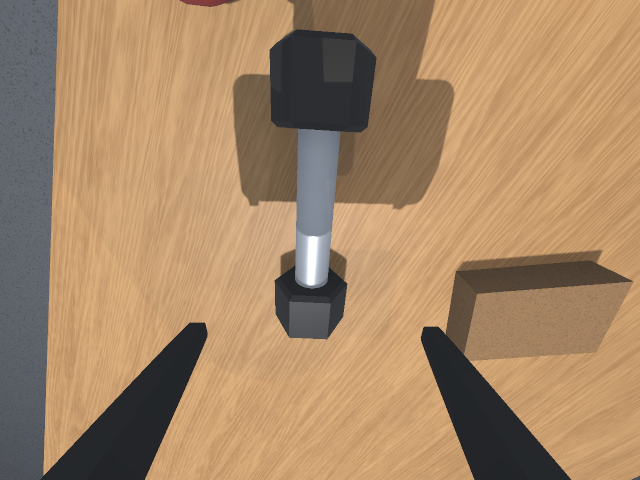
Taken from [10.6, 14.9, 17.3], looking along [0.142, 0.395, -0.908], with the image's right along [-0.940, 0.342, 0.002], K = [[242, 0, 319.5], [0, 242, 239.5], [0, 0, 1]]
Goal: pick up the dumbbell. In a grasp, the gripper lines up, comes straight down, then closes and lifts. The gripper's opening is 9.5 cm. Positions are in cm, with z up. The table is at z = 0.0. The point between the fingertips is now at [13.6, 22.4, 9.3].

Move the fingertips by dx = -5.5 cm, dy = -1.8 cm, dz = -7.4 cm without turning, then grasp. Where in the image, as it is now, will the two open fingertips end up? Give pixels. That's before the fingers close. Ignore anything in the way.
[313, 202] and [457, 206]

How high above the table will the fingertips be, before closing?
1.9 cm

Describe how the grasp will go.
A finger hits the dumbbell on the way in.

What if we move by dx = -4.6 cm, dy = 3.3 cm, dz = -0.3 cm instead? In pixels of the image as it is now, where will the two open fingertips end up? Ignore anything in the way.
[330, 347] and [527, 350]

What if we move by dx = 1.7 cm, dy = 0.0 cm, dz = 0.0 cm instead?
[173, 338] and [384, 341]

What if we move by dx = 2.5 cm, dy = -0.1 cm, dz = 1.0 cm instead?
[143, 359] and [371, 363]

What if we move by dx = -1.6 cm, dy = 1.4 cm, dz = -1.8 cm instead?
[263, 313] and [444, 316]
